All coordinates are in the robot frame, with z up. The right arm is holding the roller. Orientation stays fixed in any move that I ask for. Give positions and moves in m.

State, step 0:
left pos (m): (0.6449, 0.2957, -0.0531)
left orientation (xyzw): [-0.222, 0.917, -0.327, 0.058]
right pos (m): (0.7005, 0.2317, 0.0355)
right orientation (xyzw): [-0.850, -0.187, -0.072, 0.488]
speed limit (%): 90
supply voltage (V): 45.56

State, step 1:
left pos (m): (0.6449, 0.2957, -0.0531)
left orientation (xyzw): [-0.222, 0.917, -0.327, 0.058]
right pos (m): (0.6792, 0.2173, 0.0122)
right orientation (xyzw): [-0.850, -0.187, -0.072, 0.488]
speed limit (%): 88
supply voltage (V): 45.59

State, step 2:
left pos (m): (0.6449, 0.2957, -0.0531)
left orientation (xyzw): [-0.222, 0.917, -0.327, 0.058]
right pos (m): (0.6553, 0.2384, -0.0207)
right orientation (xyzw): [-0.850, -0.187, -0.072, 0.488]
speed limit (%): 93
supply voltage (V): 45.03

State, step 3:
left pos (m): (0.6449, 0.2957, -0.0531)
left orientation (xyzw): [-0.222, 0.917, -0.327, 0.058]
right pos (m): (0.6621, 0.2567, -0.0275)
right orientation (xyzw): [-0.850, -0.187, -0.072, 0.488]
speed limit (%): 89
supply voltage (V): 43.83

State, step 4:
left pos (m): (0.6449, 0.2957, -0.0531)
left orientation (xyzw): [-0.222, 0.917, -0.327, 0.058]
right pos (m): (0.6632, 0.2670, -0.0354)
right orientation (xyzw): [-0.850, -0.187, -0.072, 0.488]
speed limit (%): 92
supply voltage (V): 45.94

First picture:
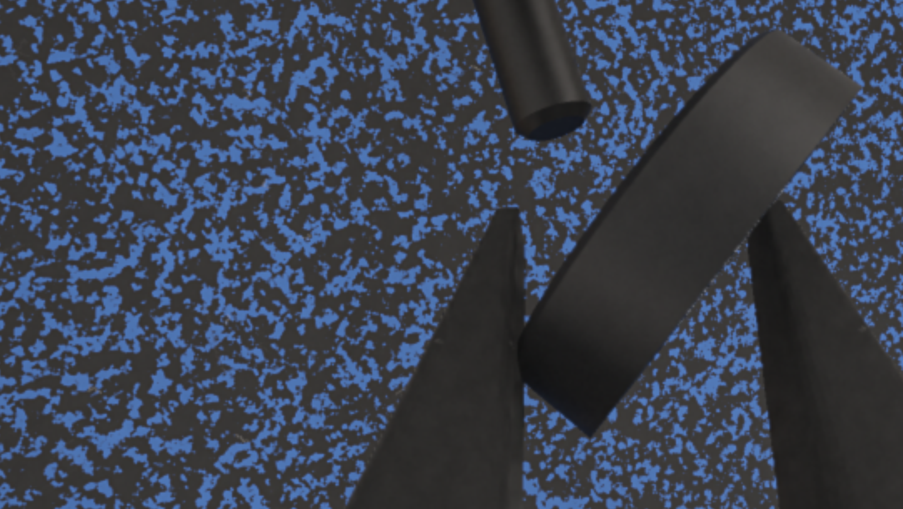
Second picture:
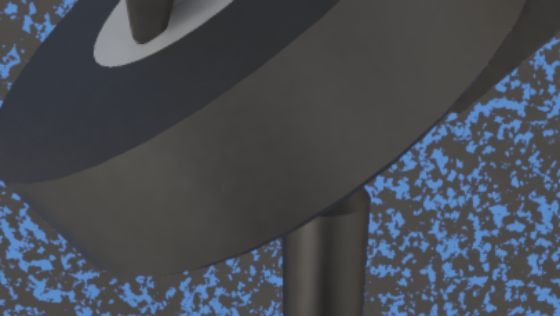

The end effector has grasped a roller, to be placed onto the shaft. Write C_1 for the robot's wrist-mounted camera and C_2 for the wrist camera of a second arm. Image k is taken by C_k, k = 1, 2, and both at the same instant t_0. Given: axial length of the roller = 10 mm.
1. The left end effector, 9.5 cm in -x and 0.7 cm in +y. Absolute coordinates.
(0.5499, 0.3027, -0.0531)
